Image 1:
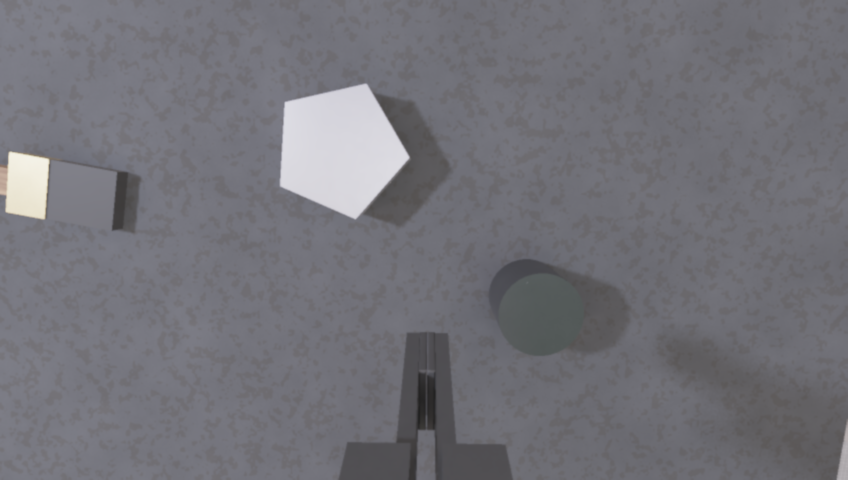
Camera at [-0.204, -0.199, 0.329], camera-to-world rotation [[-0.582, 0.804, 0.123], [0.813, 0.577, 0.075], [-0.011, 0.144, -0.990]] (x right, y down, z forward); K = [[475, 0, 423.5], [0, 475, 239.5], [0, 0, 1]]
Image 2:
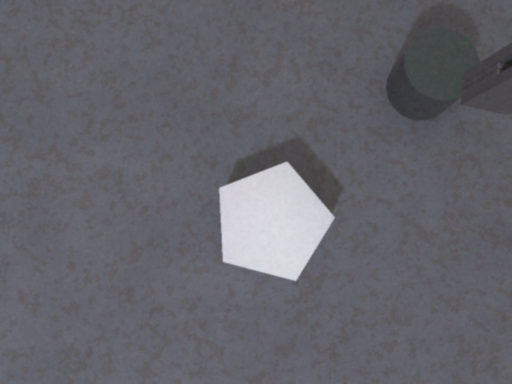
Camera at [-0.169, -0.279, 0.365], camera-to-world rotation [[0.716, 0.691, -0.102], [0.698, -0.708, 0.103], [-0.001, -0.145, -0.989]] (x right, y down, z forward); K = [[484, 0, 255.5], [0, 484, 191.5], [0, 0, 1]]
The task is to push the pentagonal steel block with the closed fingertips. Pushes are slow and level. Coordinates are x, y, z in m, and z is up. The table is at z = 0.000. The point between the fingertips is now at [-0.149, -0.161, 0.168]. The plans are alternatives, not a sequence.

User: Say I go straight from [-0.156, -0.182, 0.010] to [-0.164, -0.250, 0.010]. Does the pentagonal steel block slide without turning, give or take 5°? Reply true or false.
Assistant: false

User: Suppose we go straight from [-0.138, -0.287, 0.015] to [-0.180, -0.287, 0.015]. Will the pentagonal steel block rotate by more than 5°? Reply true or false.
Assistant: true

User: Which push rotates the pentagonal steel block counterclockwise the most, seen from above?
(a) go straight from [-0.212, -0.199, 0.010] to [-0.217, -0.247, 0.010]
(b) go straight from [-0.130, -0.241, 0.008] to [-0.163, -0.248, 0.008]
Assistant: (a)

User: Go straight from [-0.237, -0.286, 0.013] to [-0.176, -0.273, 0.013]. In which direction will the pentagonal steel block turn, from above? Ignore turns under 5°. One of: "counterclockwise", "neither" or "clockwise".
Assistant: counterclockwise

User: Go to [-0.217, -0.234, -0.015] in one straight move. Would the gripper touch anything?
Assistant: Yes

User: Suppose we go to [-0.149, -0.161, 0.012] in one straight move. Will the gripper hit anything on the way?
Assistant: No.

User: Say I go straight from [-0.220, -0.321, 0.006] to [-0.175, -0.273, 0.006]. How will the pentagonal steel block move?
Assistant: It slides, and turns counterclockwise by about 25° (seen from above).

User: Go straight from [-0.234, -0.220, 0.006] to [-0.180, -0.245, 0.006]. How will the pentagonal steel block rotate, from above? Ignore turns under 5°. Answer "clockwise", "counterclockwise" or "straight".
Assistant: clockwise

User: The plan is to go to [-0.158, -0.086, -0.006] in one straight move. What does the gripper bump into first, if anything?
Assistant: The cylinder

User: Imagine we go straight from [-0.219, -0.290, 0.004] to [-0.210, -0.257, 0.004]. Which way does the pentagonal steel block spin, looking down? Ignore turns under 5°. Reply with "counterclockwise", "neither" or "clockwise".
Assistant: clockwise

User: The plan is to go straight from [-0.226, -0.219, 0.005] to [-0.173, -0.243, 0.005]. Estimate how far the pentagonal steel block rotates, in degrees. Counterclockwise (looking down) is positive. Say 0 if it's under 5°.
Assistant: -40

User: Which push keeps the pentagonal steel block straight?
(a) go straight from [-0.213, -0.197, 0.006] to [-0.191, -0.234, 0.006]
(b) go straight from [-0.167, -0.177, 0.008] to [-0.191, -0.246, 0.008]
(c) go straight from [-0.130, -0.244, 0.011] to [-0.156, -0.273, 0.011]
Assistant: (a)
